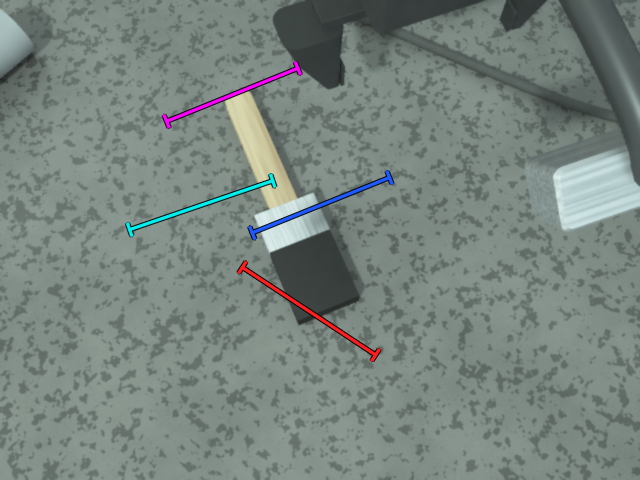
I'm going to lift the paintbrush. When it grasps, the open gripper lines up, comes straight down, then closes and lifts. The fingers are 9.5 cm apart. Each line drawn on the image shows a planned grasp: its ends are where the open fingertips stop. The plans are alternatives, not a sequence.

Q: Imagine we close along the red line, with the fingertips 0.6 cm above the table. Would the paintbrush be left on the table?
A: Yes

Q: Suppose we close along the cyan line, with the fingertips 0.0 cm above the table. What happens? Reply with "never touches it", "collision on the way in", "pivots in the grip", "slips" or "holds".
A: collision on the way in
